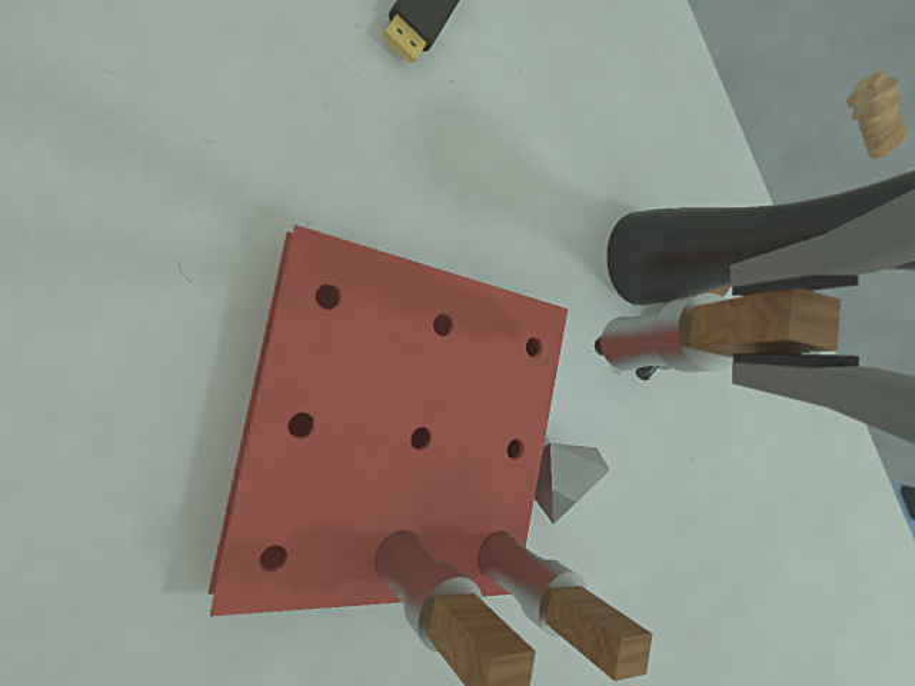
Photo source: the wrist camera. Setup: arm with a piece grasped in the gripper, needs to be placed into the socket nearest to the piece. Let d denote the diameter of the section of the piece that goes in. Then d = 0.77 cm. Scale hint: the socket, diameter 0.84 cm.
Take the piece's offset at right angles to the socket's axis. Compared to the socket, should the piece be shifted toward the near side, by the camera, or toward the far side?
Toward the near side, 10.9 mm.
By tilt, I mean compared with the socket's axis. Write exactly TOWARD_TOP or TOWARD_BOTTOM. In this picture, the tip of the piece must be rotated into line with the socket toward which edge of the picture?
TOWARD_TOP
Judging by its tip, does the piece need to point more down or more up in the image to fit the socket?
up
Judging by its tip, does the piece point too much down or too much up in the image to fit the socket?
down
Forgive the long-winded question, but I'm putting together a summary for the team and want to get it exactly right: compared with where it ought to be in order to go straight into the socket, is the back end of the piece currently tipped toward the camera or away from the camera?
Toward
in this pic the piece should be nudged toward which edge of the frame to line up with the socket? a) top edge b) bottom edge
b
